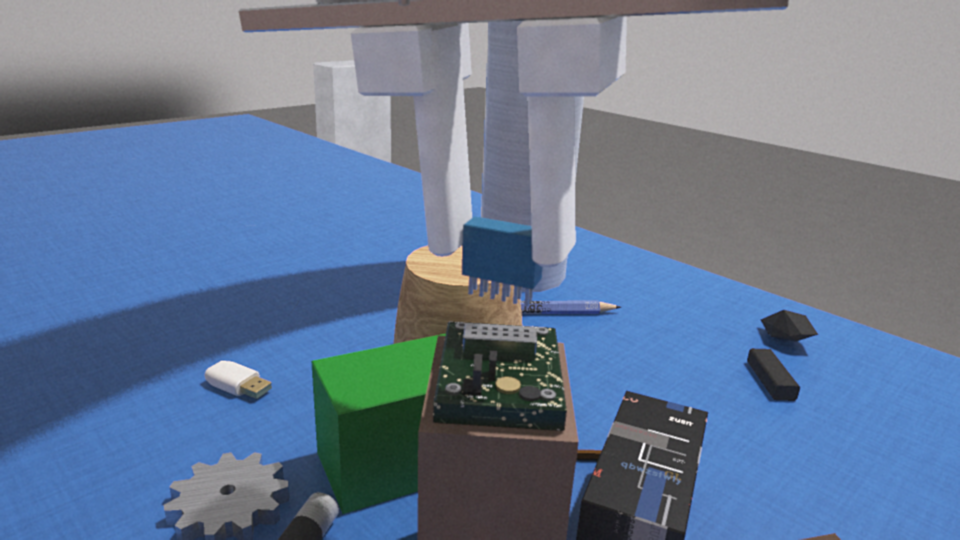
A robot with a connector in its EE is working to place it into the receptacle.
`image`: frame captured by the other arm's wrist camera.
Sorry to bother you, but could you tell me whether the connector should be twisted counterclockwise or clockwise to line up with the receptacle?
Counterclockwise
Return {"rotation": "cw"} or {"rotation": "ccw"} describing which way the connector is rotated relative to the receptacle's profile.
{"rotation": "cw"}
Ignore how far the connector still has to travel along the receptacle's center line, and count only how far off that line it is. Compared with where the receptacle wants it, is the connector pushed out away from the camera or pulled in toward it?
Pulled in
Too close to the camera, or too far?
Too close.
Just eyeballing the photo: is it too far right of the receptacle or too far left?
It's too far left.
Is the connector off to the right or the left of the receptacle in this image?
The left
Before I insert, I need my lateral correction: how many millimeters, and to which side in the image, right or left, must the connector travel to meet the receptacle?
1 mm, right
